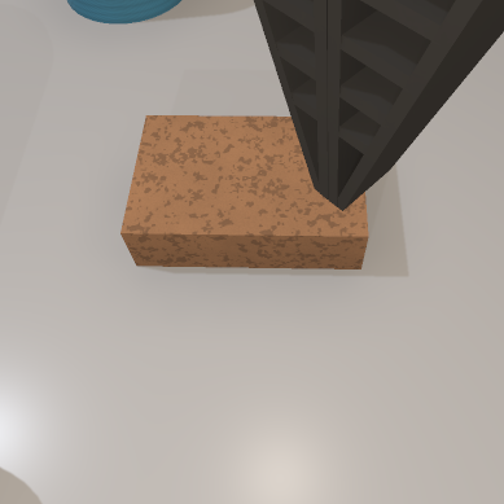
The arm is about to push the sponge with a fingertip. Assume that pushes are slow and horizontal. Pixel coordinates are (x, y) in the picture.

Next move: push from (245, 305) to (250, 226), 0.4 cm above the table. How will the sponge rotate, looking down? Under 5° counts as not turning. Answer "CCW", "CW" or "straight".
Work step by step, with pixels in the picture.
In the picture, it goes mostly up.
The center of mass is at (250, 190). Projected to the push's height, it's at (251, 202).
The push's line passes through the center of mass.
Pushing up, through the center of mass, slides it with almost no turn.
Answer: straight
